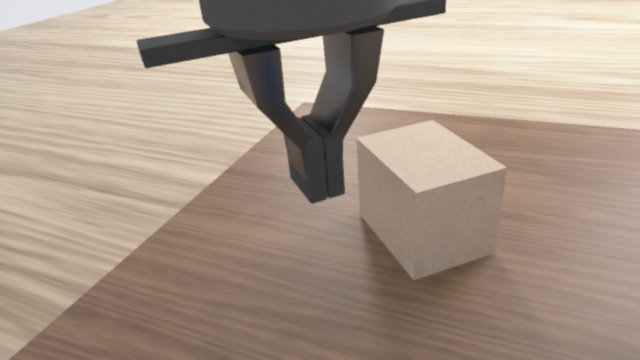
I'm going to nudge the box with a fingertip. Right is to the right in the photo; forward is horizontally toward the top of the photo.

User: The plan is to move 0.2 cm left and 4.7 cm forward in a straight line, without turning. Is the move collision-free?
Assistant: Yes.
